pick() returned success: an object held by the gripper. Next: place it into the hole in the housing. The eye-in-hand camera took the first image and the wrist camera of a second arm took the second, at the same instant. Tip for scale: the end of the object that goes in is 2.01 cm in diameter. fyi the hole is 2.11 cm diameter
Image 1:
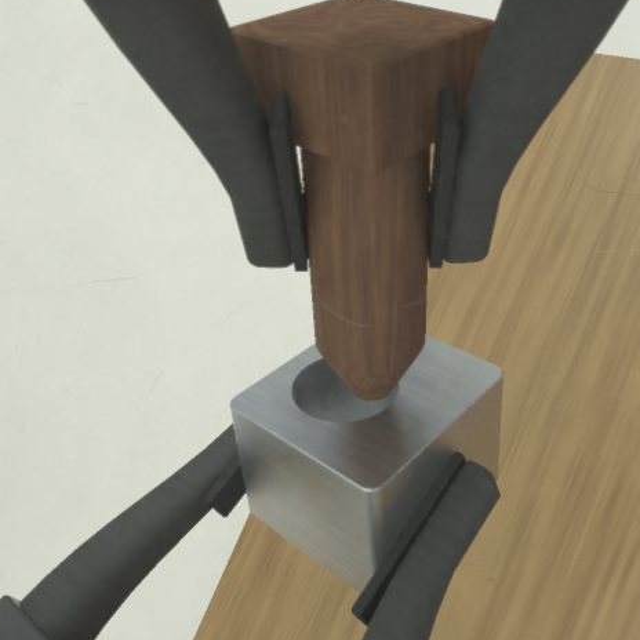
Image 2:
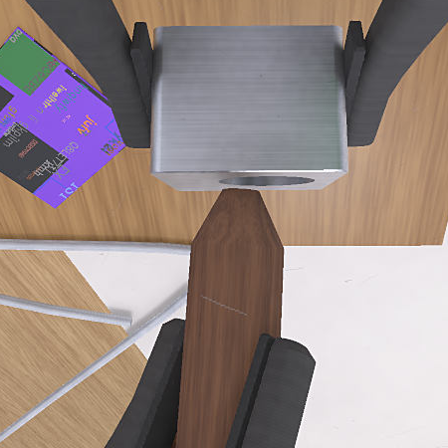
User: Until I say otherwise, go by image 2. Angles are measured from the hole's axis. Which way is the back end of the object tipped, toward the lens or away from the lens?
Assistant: Toward the lens
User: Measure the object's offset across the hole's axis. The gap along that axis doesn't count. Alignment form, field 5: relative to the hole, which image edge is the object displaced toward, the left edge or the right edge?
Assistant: Left edge
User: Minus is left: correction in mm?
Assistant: 6 mm
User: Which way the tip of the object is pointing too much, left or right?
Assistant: It points too much to the right.
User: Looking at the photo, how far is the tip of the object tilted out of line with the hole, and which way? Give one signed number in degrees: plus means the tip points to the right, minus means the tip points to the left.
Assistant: 4°
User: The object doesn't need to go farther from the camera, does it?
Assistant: No, it doesn't.
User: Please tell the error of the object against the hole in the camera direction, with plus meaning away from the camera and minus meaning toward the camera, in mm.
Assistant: +1 mm
